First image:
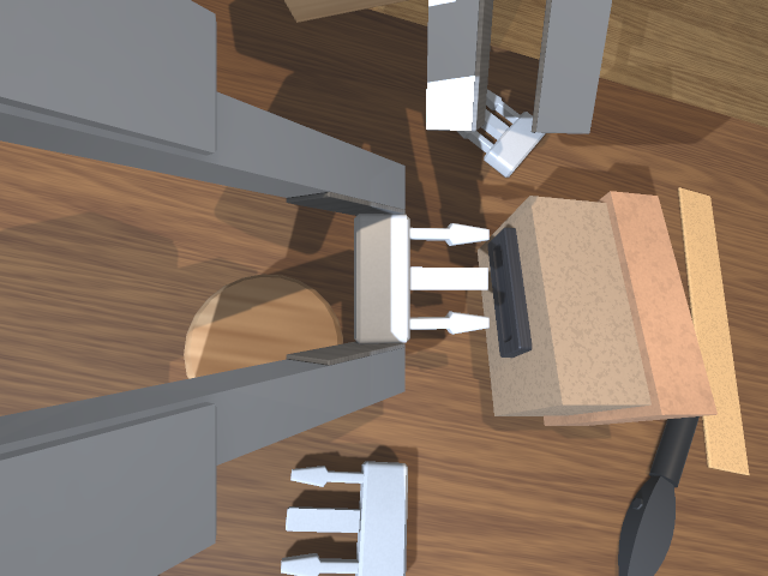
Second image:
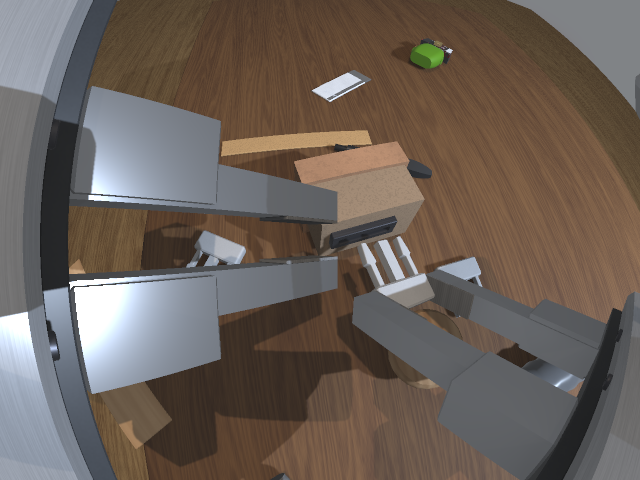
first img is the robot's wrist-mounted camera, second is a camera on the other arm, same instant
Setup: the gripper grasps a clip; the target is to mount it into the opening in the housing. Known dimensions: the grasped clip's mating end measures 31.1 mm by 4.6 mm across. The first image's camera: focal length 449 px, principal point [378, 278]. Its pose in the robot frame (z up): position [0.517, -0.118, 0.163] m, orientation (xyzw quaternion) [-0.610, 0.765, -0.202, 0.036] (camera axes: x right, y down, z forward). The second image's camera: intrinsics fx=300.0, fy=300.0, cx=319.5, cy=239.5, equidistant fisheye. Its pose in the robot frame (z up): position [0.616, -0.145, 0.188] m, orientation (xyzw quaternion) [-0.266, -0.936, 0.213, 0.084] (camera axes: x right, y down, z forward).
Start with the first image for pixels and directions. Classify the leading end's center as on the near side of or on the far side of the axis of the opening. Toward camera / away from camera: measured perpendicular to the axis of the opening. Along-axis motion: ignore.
near side
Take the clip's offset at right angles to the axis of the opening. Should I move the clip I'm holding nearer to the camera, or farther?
I should move it farther.
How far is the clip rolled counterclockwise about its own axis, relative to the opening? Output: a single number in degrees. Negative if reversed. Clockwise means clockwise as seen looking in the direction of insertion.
-21
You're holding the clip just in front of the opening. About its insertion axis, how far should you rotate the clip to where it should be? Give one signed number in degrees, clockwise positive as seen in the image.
-21°
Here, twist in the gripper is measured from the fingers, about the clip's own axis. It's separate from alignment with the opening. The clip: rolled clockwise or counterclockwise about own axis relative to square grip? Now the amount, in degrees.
0°
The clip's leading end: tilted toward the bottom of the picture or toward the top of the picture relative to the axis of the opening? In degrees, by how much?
up, 3°
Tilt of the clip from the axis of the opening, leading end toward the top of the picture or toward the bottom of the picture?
up
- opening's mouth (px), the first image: [501, 291]
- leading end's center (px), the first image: [485, 278]
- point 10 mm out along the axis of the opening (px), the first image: [472, 290]
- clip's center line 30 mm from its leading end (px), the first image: [382, 278]
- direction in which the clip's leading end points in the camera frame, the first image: [0.99, 0.00, 0.17]
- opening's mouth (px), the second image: [364, 235]
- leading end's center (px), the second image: [379, 241]
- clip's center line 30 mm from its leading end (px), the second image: [404, 294]
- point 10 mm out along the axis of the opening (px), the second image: [371, 250]
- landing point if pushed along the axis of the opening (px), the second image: [371, 223]
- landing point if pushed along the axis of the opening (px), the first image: [523, 280]
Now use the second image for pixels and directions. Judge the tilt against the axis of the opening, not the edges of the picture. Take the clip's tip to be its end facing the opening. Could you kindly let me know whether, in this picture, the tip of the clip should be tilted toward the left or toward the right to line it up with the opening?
The tip should be tilted toward the right.
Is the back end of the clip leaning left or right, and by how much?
Right, 2°
